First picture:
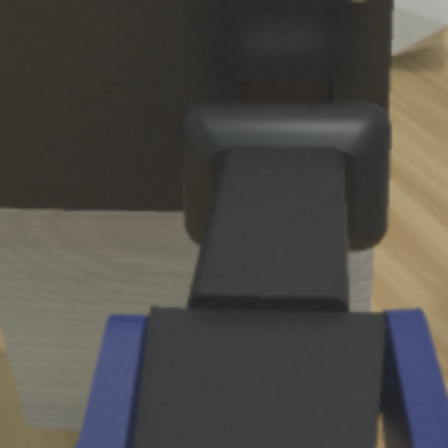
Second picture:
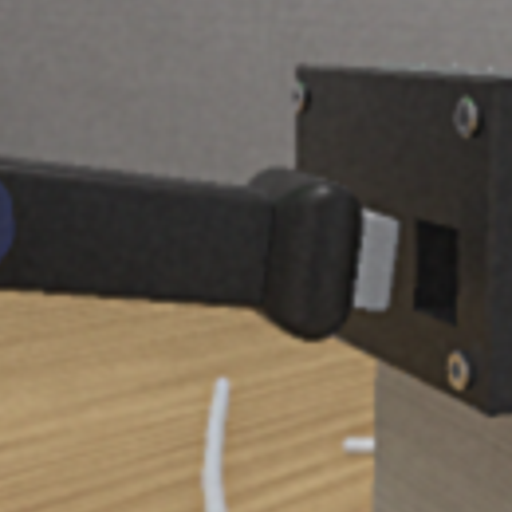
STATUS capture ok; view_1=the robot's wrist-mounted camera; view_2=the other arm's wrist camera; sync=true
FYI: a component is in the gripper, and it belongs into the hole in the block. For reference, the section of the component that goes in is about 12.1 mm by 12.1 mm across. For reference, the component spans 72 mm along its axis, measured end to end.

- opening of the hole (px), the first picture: [287, 119]
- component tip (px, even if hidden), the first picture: [288, 139]
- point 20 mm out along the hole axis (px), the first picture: [291, 197]
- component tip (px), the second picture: [379, 259]
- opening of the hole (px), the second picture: [436, 271]
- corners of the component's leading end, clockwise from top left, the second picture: [370, 213], [399, 223], [388, 307], [359, 293]
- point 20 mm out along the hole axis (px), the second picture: [300, 277]
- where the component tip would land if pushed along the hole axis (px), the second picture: [436, 257]
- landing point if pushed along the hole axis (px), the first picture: [287, 108]
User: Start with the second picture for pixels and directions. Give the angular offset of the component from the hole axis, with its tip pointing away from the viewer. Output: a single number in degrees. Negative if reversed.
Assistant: -3
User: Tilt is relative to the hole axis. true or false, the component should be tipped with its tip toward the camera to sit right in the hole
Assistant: false
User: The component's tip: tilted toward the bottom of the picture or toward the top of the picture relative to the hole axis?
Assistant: down
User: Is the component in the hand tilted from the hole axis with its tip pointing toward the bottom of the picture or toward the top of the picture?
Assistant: down
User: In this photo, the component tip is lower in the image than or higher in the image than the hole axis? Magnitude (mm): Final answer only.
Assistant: higher, 2.0 mm
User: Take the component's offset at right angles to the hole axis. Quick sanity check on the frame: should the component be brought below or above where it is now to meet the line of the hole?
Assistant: Below
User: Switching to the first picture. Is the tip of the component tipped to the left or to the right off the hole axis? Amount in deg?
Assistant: right, 4°
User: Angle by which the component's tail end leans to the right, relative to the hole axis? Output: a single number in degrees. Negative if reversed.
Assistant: -4
